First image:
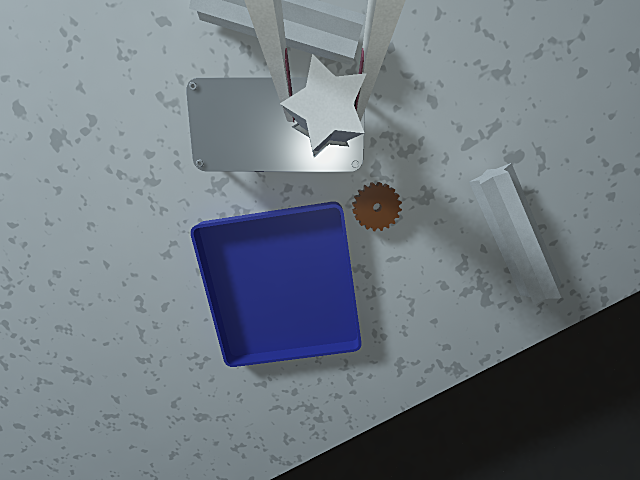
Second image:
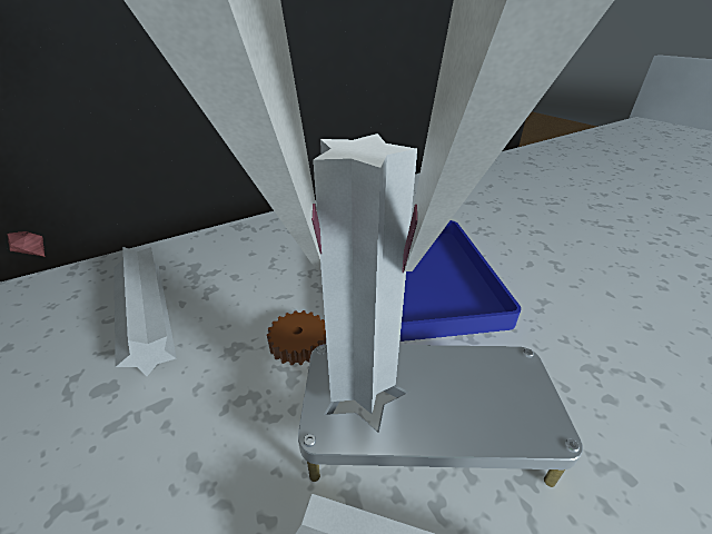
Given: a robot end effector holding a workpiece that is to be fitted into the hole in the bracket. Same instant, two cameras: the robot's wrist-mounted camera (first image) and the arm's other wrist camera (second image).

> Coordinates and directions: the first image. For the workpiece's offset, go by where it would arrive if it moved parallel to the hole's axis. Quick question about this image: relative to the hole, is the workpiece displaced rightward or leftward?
It's displaced rightward.
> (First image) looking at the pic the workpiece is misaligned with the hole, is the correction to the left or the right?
to the left
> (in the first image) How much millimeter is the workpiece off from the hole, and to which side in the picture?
1.2 mm to the right
